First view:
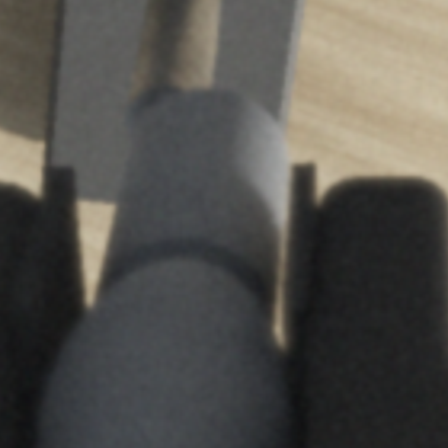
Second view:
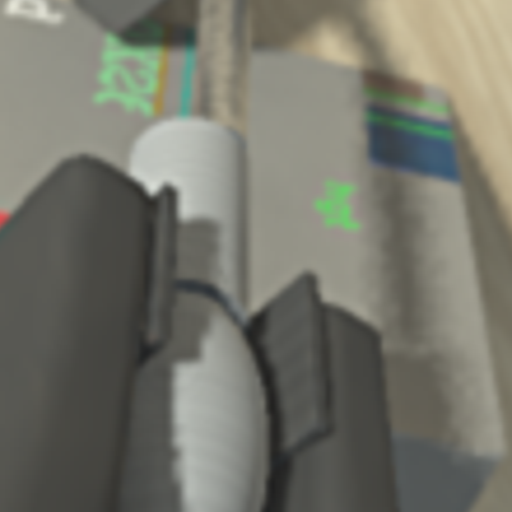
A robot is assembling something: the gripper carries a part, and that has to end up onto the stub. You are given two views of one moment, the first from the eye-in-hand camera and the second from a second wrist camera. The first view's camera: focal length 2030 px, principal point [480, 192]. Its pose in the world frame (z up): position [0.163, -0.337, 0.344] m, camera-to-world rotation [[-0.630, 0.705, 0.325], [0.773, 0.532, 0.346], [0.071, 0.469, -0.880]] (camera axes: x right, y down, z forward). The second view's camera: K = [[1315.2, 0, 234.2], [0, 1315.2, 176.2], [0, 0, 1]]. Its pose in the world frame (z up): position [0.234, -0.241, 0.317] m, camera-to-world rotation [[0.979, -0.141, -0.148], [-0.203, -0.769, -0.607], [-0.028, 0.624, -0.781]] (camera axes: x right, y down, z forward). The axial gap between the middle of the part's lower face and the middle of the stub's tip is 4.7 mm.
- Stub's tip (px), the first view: [166, 122]
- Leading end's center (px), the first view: [209, 157]
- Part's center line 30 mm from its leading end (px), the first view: [166, 429]
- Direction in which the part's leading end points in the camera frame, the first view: [-0.05, -0.47, 0.88]
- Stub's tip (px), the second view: [217, 149]
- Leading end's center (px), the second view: [189, 163]
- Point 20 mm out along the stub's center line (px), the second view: [207, 307]
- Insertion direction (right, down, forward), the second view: [0.03, -0.62, 0.78]
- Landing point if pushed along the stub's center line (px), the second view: [192, 130]
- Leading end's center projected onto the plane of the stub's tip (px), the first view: [212, 124]

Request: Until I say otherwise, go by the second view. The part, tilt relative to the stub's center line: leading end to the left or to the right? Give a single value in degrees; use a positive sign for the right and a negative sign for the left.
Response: -1

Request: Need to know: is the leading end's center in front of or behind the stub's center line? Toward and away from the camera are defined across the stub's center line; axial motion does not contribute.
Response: In front

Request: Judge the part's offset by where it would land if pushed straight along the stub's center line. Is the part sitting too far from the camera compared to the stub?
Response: No

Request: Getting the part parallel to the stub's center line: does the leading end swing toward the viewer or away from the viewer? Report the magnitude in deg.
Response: Away, 1 deg
